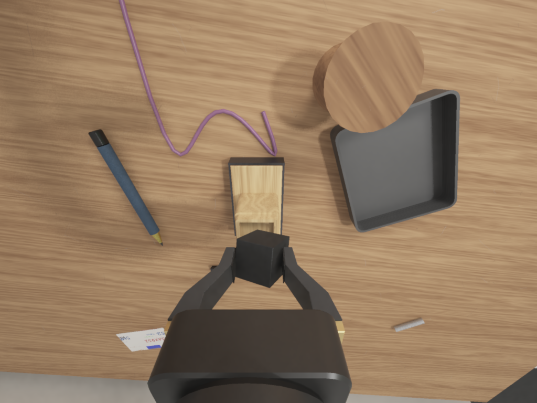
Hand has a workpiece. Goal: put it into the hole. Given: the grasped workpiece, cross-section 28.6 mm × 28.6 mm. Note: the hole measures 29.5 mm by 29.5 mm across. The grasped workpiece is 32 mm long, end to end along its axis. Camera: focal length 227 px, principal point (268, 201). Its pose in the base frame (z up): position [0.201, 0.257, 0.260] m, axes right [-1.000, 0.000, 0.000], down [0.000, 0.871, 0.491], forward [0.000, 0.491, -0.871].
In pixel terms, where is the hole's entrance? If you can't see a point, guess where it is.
(257, 236)
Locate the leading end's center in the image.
(271, 249)
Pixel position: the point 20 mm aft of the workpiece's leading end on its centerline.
(260, 257)
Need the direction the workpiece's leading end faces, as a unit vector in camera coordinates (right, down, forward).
[0.43, -0.10, 0.90]
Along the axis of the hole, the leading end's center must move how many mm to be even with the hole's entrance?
17.6 mm
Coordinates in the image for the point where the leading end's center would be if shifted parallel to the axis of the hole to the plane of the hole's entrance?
(271, 236)
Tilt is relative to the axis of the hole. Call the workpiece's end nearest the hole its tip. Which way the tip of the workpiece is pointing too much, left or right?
It points too much to the right.
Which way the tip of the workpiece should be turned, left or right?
It should be turned to the left.
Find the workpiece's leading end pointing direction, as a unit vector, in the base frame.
[-0.43, 0.35, -0.83]
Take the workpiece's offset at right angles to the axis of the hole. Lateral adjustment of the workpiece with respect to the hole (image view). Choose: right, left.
Left
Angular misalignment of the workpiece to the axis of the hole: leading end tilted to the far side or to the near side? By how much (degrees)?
22° to the far side
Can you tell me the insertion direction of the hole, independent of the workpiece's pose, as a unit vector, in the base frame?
[0.00, 0.00, -1.00]
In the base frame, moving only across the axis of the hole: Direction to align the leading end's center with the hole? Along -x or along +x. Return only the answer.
+x
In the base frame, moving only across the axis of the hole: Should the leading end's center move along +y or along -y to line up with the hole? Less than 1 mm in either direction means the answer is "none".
none
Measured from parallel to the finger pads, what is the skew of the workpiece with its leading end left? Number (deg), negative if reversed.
-25
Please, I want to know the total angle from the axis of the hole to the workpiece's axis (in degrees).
34
